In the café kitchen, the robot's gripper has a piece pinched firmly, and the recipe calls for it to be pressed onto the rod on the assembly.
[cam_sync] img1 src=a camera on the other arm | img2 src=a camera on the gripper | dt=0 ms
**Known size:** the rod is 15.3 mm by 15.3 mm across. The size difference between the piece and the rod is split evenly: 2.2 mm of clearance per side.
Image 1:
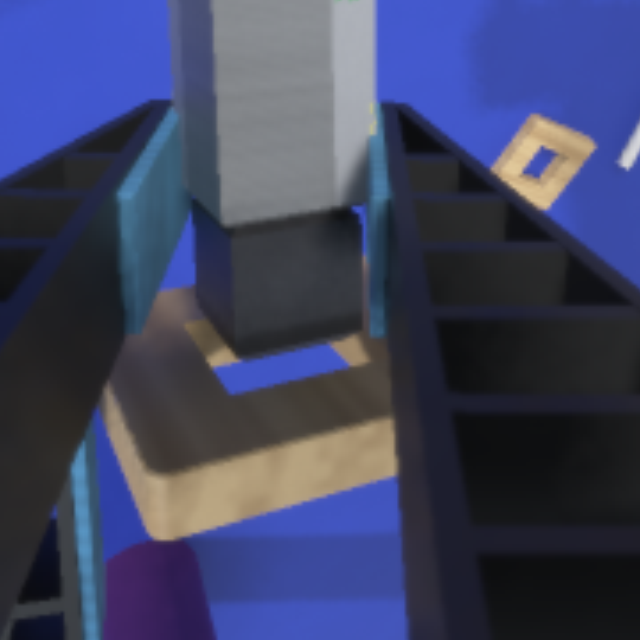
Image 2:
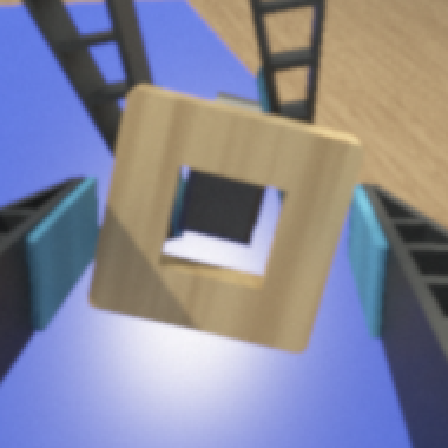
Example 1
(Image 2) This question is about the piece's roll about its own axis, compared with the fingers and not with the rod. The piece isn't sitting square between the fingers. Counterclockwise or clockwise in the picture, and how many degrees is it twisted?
Clockwise, 13°

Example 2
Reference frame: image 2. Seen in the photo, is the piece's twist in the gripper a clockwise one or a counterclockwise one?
It's a clockwise twist.

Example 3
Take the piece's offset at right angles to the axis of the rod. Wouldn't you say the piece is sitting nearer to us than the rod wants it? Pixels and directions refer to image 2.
No

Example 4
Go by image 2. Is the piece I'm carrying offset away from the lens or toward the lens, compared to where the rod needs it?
It's offset away from the lens.

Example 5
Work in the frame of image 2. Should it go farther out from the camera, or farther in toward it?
Farther in toward the camera, 1 mm.

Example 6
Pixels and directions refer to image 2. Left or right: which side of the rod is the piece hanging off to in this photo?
right
